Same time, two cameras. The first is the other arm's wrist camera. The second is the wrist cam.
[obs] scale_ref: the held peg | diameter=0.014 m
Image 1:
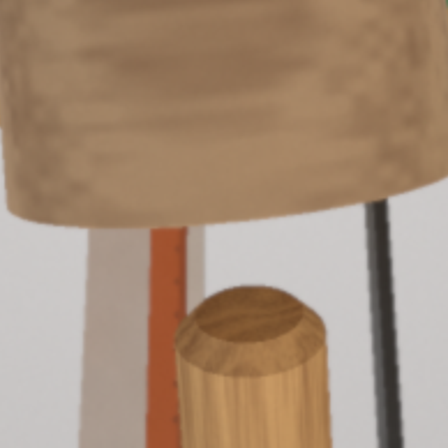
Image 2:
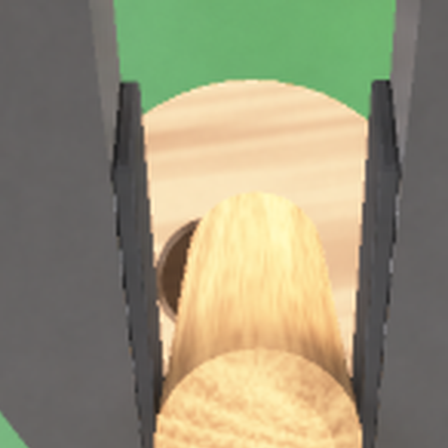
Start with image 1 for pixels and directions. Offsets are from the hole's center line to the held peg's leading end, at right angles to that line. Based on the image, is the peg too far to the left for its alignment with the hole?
No
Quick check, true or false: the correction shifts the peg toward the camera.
False
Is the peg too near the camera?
Yes
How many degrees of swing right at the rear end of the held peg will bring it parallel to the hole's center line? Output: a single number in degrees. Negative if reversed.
2
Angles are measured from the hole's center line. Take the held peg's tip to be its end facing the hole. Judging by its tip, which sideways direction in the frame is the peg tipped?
Right
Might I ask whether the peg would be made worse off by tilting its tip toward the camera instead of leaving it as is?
Yes
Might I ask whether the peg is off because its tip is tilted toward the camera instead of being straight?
Yes
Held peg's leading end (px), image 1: (249, 312)
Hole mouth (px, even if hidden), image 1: (193, 180)
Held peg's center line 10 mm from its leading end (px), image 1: (255, 412)
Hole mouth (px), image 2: (217, 279)
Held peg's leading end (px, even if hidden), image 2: (256, 254)
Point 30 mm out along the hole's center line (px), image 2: (219, 278)
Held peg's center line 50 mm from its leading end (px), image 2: (258, 412)
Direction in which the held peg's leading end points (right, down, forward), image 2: [-0.02, -0.31, 0.95]
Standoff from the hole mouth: 1.2 cm
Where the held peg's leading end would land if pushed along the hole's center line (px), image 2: (252, 256)
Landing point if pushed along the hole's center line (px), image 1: (235, 179)
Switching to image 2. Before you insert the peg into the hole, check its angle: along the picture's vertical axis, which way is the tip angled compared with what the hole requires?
Up
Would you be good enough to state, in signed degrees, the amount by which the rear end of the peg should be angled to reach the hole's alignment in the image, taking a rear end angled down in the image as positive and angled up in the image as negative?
-14°
